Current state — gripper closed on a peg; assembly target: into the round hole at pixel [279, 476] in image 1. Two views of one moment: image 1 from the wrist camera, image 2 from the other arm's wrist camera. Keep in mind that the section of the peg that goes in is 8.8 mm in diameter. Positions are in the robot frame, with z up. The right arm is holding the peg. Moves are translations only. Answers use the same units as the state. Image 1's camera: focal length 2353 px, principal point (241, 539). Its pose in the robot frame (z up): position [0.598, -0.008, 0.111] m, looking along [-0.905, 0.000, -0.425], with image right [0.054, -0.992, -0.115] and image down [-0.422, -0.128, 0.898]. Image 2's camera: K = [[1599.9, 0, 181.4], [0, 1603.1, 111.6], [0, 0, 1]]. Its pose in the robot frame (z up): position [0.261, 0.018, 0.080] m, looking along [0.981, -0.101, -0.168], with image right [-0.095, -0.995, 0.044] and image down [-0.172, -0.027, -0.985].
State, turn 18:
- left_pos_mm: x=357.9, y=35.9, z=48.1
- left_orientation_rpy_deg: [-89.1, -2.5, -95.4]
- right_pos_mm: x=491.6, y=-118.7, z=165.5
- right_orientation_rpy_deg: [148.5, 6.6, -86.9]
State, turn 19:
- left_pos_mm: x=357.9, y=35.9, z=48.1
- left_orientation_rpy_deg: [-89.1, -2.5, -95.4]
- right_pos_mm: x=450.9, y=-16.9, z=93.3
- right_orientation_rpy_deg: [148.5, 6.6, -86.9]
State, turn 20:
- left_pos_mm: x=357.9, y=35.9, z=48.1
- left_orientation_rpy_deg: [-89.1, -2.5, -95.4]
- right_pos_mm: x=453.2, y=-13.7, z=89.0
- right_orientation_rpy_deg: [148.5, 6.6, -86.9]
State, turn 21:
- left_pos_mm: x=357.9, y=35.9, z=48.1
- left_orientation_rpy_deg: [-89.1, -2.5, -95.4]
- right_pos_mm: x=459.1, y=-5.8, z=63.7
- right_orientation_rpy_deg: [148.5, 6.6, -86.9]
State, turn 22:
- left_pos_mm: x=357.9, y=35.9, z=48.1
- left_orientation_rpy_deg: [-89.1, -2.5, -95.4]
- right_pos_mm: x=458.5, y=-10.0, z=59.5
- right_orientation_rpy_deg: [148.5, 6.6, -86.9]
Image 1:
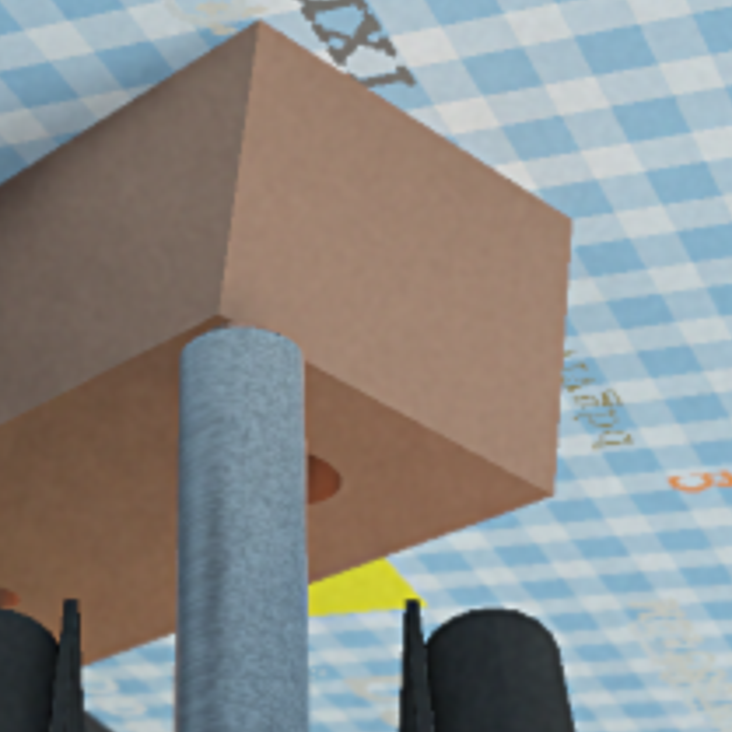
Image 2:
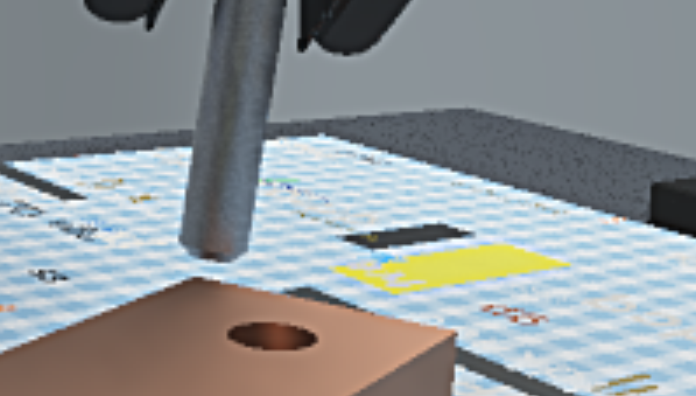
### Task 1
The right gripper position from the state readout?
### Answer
x=458.5, y=-10.0, z=59.5

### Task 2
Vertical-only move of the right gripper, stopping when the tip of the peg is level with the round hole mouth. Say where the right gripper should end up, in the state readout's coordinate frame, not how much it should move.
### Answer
x=458.5, y=-10.0, z=57.1

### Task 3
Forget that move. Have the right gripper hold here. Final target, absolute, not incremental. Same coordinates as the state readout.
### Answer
x=458.5, y=-10.0, z=59.5
